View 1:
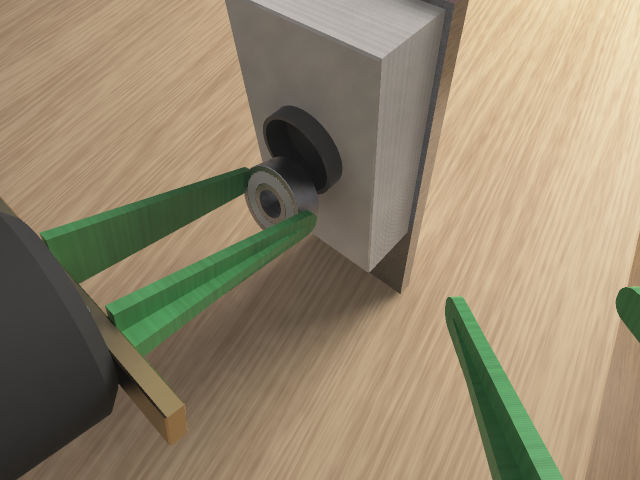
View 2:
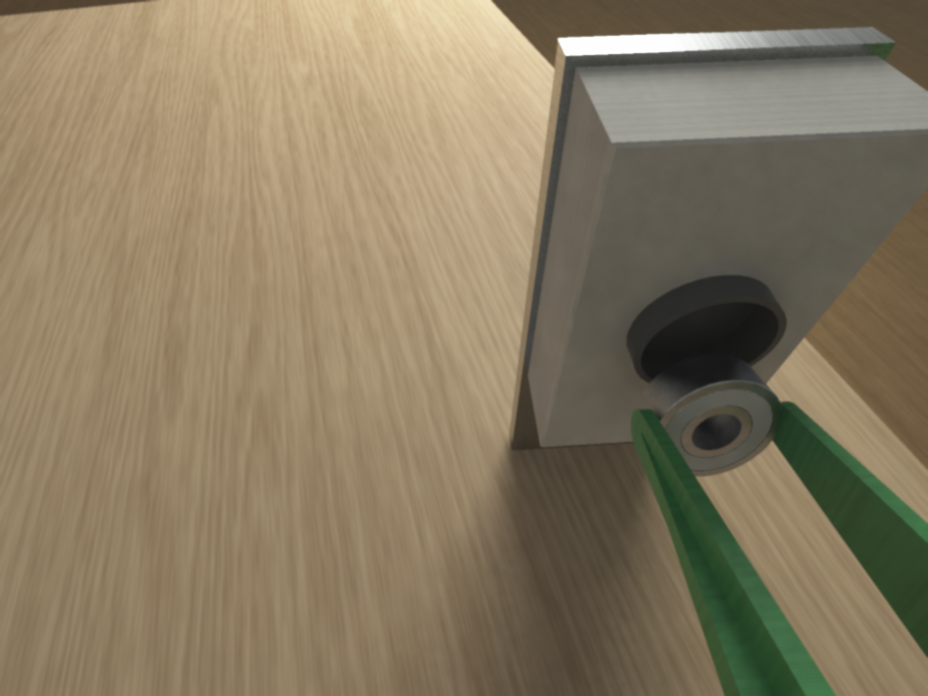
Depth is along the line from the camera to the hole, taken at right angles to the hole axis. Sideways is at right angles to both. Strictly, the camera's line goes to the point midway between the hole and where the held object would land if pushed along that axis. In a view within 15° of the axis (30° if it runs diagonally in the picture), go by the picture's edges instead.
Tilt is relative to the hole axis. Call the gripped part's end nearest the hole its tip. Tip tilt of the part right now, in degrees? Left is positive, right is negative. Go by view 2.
+9°

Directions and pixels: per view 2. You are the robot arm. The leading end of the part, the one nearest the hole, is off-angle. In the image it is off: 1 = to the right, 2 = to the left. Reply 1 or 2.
2

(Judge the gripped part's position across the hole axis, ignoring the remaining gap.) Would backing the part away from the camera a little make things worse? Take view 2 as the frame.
Yes

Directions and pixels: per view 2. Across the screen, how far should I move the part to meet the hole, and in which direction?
8.6 mm to the right

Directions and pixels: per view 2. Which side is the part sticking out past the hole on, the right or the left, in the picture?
left

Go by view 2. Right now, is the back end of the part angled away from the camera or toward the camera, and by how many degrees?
Toward the camera, 16 degrees

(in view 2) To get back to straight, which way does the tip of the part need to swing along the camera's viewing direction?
Toward the camera

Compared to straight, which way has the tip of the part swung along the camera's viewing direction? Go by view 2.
Away from the camera
